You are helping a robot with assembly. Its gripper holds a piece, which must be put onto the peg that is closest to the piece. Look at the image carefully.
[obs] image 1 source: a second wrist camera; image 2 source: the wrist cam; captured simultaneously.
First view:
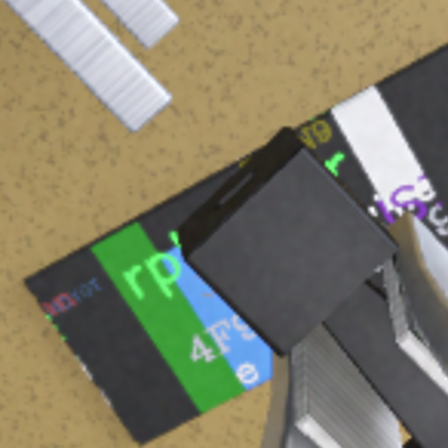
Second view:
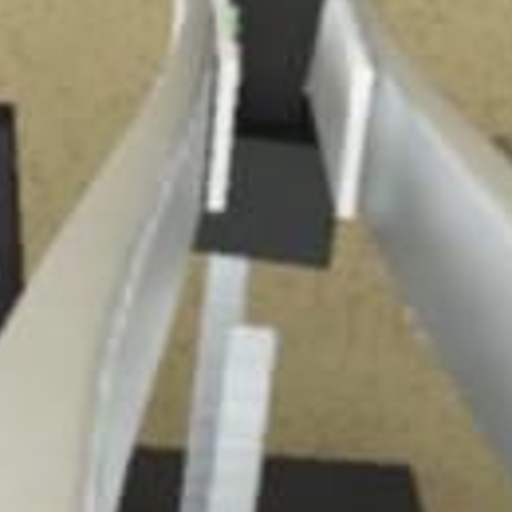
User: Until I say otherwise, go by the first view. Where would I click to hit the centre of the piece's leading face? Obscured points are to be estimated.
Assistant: [235, 189]
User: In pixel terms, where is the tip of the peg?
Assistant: [153, 116]
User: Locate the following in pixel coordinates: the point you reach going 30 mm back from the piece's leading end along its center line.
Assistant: [425, 384]
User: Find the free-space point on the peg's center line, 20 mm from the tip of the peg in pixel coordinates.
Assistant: [285, 254]
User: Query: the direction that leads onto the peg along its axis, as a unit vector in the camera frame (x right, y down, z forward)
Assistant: [-0.66, -0.68, -0.31]
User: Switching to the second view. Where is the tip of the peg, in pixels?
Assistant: [253, 326]
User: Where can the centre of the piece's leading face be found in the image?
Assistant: [257, 230]
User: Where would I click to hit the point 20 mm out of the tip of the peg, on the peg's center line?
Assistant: [273, 166]
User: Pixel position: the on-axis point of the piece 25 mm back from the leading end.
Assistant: [279, 24]
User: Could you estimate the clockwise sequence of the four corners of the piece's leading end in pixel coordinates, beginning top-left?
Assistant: [191, 192], [335, 212], [329, 272], [175, 250]
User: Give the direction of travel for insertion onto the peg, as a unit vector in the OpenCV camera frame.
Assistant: [-0.09, 0.95, 0.30]
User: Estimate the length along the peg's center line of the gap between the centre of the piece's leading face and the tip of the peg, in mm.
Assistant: 11.5 mm
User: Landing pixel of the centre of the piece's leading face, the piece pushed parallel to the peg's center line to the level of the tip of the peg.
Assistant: [246, 320]
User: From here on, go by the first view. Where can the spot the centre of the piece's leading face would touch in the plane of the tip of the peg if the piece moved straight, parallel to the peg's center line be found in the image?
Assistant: [159, 108]
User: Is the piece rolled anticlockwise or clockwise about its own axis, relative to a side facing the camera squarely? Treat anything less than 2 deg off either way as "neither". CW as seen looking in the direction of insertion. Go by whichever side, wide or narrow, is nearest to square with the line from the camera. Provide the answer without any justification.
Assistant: Anticlockwise
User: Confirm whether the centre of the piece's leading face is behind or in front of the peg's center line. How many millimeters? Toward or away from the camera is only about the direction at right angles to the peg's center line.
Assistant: Behind, 0.8 mm
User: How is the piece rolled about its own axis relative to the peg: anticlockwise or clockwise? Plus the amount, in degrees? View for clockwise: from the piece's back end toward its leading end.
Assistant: Clockwise, 9 deg
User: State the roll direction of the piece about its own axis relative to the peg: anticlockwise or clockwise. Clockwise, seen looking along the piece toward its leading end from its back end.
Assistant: Clockwise
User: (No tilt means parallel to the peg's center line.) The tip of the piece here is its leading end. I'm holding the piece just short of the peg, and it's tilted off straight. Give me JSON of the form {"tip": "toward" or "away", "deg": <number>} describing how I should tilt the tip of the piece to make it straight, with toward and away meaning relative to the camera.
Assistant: {"tip": "toward", "deg": 3}
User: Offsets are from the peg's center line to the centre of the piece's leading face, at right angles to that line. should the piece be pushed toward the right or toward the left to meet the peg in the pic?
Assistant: toward the left
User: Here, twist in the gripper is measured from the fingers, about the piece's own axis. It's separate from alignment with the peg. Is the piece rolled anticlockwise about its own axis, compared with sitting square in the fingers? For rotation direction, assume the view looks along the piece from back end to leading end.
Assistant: No
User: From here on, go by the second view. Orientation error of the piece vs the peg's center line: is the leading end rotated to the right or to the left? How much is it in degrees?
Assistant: Right, 1 deg
